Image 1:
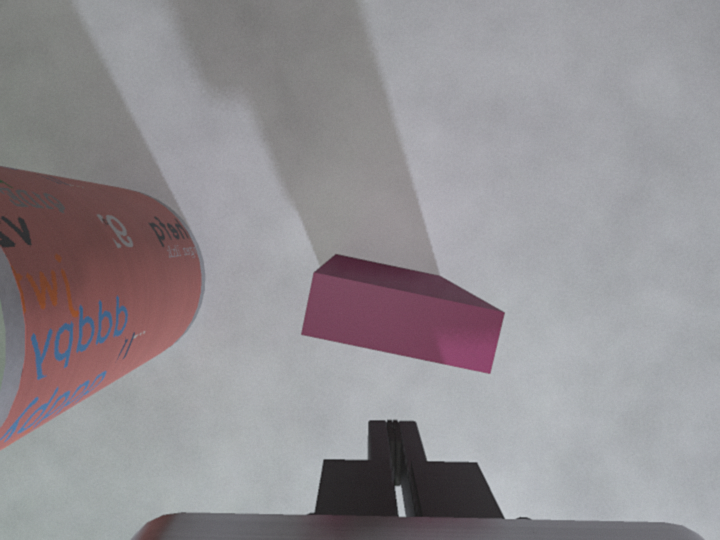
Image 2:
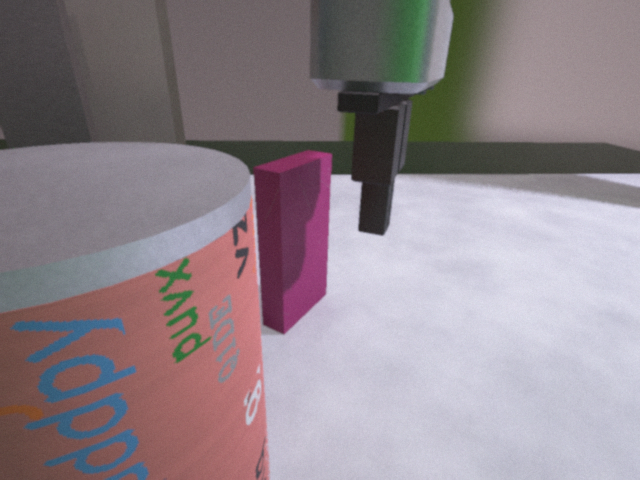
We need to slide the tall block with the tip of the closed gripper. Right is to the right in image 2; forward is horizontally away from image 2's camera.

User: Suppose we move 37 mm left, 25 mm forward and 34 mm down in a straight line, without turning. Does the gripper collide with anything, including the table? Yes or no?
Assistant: Yes
